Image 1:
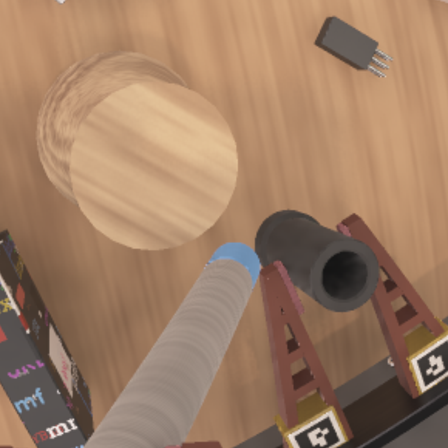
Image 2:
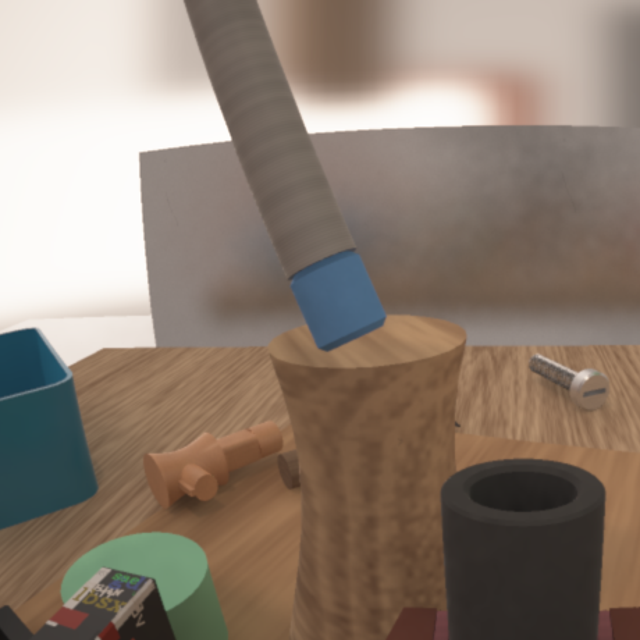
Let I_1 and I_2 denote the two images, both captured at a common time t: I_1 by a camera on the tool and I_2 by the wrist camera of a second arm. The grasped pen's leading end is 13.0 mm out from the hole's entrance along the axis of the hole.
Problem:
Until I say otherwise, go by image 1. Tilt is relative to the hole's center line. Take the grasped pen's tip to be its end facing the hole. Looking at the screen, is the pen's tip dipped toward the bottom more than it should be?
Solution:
No

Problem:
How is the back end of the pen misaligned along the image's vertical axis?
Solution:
Tilted down

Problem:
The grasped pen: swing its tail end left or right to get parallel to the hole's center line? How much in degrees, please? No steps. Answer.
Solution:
Right, 21°

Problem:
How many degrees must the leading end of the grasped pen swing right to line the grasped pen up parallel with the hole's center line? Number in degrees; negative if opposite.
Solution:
-21

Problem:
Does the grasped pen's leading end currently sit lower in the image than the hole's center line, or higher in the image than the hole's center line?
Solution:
Higher

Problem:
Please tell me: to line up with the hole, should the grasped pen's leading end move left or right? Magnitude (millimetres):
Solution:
Right, 30.0 mm

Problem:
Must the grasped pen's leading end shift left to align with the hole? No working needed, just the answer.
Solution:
No
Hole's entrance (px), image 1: (345, 276)
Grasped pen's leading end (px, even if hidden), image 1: (236, 264)
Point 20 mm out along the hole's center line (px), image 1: (377, 293)
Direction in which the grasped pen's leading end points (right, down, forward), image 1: [0.37, -0.17, 0.91]
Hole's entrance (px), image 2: (523, 486)
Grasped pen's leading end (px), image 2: (355, 338)
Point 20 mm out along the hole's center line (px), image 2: (523, 304)
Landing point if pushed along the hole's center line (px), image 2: (360, 428)
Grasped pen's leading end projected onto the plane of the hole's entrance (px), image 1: (224, 254)

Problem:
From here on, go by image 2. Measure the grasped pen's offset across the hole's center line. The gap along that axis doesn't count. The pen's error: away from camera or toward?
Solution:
Away from the camera.
